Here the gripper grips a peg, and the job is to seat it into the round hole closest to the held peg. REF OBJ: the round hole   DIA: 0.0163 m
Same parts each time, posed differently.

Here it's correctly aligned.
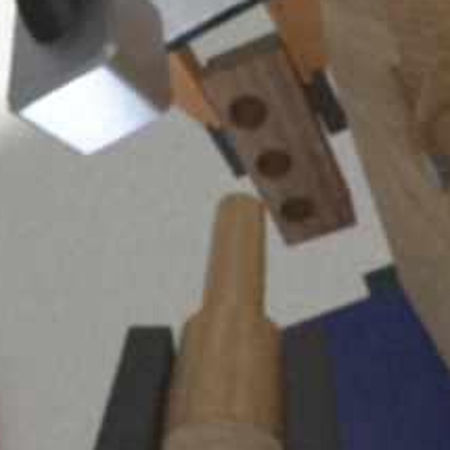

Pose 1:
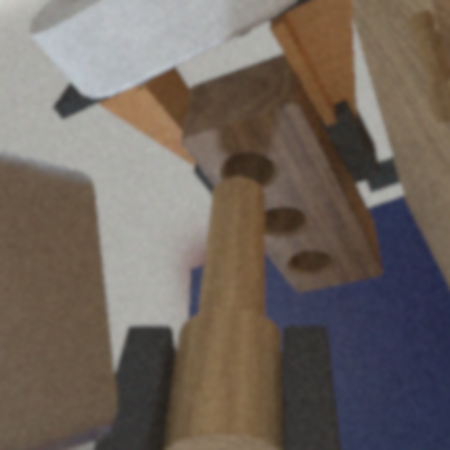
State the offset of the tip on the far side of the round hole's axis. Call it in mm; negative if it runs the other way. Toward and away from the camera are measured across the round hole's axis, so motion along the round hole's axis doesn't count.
2
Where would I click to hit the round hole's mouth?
(248, 172)
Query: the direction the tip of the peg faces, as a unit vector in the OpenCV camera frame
[-0.01, -0.64, 0.77]
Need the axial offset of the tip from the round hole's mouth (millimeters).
7 mm

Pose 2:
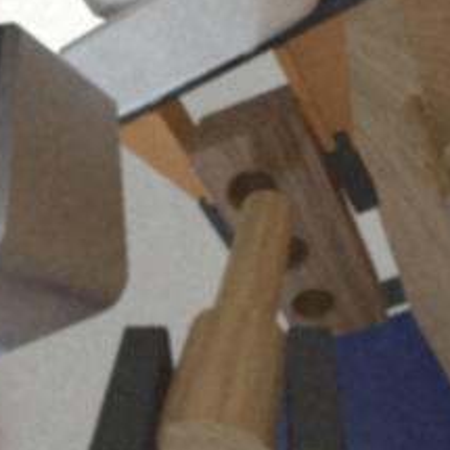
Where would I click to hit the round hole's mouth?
(252, 193)
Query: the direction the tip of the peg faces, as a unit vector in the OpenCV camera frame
[0.14, -0.55, 0.83]
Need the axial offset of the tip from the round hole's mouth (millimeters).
7 mm

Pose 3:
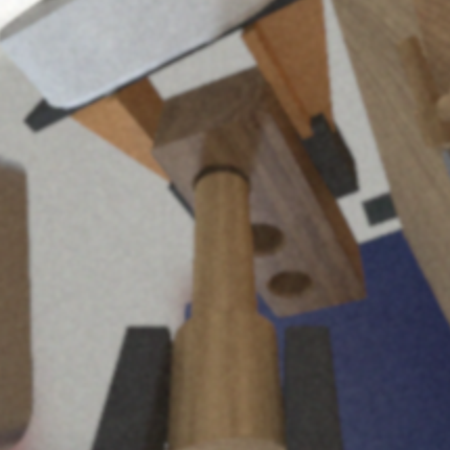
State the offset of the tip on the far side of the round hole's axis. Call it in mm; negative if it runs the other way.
0
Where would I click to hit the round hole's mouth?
(222, 185)
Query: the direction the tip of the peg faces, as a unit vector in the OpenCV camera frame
[-0.09, -0.67, 0.74]
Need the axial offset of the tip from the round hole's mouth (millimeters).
1 mm

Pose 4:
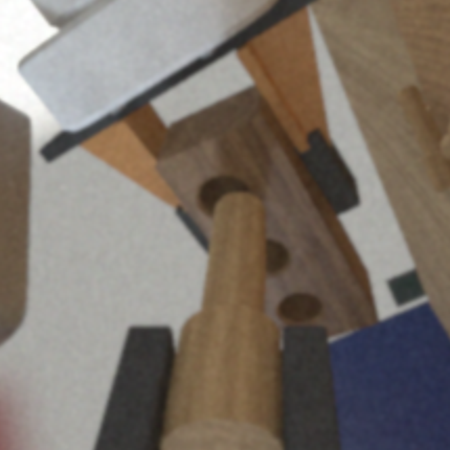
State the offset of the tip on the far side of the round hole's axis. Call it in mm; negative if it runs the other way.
2
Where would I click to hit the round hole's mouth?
(224, 198)
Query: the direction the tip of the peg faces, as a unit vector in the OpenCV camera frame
[0.00, -0.53, 0.85]
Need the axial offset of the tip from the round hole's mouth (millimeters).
2 mm

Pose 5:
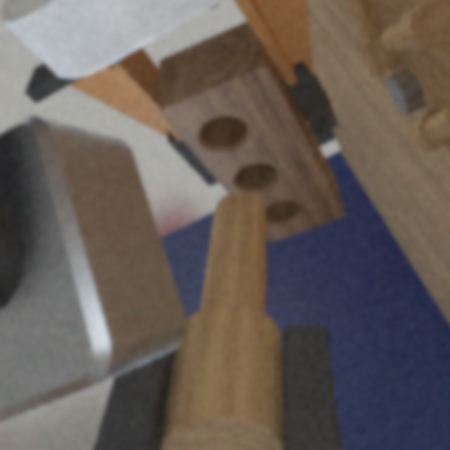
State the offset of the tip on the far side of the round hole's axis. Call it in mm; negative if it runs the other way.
5
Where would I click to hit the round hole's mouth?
(224, 134)
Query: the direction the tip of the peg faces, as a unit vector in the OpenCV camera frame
[0.00, -0.53, 0.85]
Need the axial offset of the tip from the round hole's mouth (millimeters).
28 mm
